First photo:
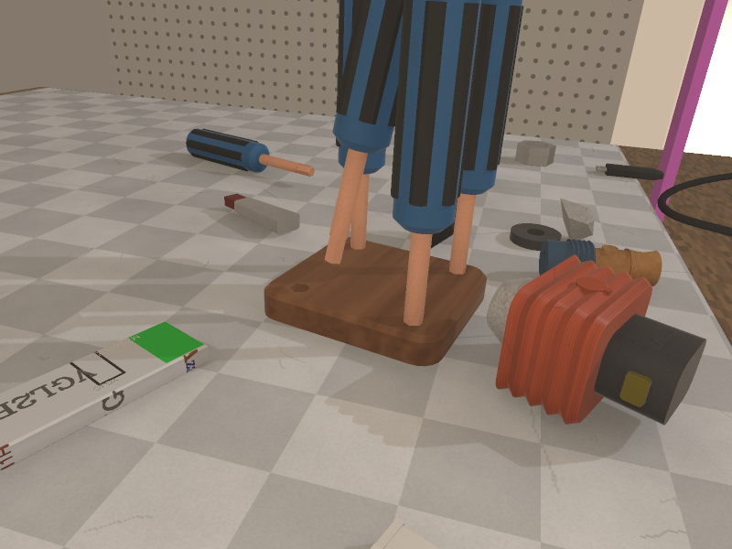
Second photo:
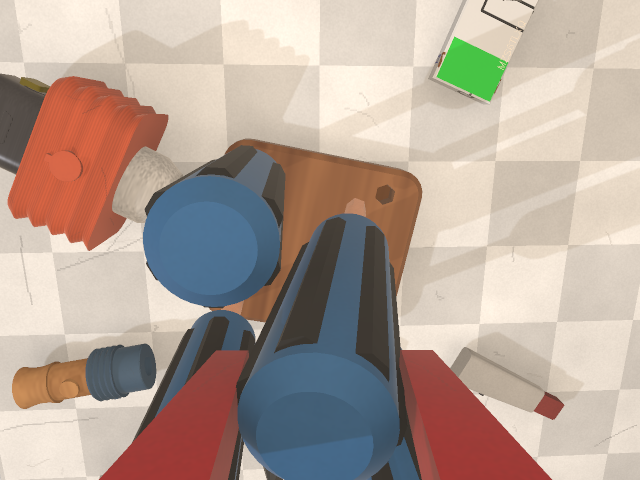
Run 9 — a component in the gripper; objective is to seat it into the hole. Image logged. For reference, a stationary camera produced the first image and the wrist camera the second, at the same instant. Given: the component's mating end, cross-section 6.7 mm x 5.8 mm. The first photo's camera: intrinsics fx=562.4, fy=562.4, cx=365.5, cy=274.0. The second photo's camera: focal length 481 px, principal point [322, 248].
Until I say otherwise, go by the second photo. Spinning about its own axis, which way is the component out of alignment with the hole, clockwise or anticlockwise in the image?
It's out anticlockwise.
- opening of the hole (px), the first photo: [299, 287]
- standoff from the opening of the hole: 12.1 mm
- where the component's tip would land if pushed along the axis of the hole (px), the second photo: [351, 201]
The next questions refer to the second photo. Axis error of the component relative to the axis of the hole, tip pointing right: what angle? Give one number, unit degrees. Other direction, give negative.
+10
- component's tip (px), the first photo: [332, 260]
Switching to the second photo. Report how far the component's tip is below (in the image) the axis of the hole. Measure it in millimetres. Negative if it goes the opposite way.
+2.2
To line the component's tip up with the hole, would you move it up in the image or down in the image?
up
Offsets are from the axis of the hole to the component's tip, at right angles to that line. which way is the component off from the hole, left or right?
left
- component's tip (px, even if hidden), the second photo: [356, 207]
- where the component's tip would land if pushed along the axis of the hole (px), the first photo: [332, 290]
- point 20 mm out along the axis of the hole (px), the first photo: [299, 238]
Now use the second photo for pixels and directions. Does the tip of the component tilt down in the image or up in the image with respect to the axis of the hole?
up
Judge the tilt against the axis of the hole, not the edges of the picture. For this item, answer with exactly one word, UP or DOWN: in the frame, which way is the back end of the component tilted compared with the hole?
DOWN
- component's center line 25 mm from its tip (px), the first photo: [347, 196]
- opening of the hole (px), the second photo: [385, 194]
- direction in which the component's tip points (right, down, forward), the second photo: [0.11, -0.32, 0.94]
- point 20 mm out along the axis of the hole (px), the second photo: [397, 204]
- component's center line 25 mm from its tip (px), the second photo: [352, 228]
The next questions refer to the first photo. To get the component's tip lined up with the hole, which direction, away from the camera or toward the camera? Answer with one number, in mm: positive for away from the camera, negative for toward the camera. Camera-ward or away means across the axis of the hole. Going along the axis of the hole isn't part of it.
+2.0
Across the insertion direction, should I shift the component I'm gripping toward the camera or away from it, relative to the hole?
I should shift it away from the camera.
